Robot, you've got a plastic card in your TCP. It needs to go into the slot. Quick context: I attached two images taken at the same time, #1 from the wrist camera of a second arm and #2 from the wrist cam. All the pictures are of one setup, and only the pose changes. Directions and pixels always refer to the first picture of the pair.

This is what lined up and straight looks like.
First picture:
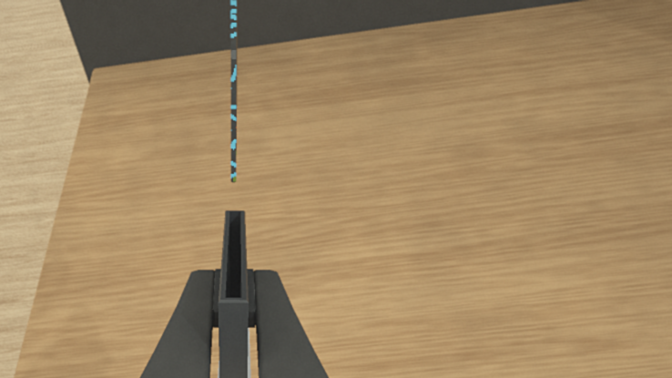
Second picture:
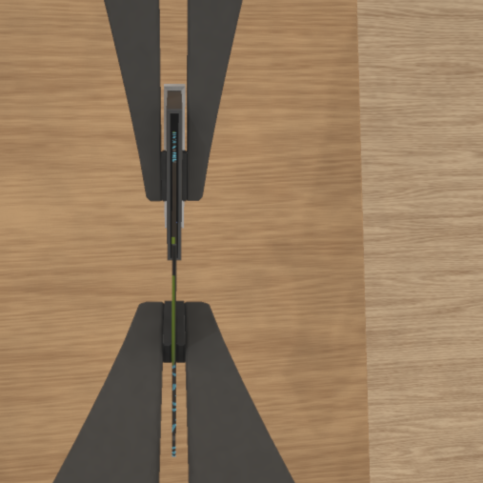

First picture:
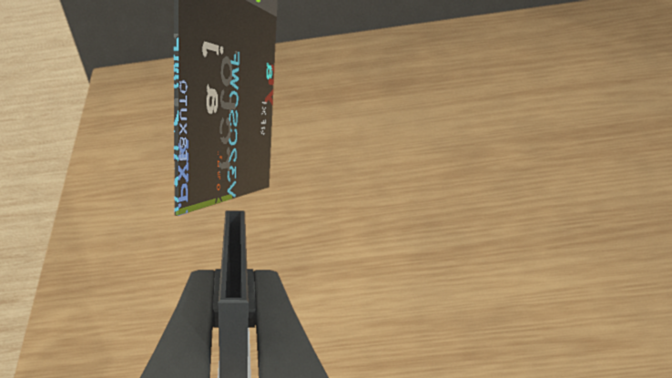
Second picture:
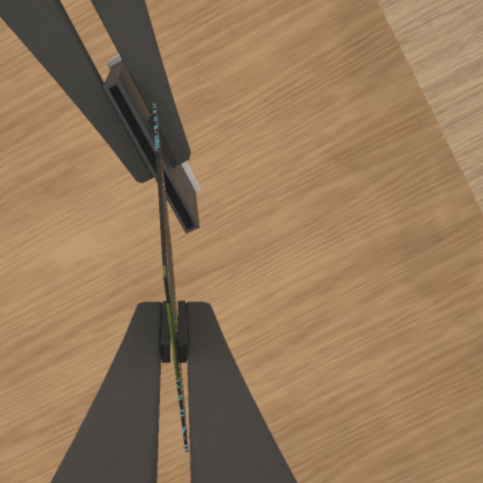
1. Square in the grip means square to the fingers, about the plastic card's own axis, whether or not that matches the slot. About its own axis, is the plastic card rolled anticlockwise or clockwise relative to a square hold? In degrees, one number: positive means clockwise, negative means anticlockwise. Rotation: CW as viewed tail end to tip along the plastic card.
-5
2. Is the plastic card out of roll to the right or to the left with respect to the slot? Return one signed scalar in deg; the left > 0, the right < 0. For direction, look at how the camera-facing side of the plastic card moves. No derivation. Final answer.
+22
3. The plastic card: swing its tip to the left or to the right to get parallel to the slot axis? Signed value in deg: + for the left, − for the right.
-2
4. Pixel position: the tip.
(230, 199)
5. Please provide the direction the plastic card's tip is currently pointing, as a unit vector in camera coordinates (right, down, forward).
[-0.03, 0.97, 0.26]
